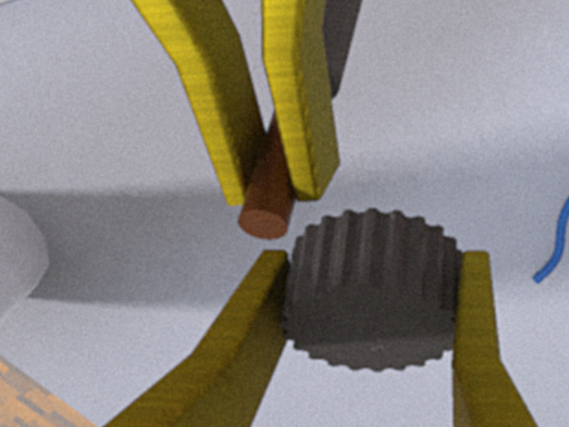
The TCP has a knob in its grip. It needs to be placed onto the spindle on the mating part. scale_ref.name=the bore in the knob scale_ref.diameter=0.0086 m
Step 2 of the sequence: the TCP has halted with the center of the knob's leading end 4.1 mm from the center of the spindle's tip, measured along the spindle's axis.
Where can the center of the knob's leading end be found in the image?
(378, 257)
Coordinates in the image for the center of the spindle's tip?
(262, 225)
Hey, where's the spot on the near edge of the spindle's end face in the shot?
(264, 211)
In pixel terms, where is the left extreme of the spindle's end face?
(237, 220)
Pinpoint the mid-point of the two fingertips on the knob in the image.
(377, 289)
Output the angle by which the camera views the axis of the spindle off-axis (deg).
56 degrees
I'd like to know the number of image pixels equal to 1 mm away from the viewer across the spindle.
3.4
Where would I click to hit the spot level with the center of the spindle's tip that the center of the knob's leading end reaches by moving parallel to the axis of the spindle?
(382, 237)
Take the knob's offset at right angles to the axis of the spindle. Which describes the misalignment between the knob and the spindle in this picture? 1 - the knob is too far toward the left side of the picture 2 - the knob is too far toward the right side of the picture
2
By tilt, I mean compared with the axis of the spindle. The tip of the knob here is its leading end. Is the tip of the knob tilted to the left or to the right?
The tip is tilted to the left.
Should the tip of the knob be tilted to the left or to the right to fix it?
The tip should be tilted to the right.
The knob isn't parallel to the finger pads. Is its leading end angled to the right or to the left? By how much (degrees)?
left, 2 degrees
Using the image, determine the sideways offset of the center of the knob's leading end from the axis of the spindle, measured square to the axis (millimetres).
19.7 mm
